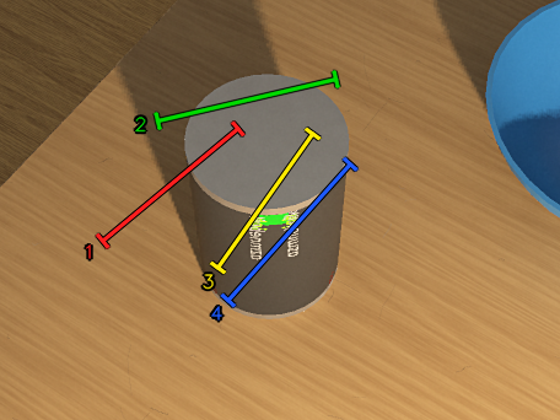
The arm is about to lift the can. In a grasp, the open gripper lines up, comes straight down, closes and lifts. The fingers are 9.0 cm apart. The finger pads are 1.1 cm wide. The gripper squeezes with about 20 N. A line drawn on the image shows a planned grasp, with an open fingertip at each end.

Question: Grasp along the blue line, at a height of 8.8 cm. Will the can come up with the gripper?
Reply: No.
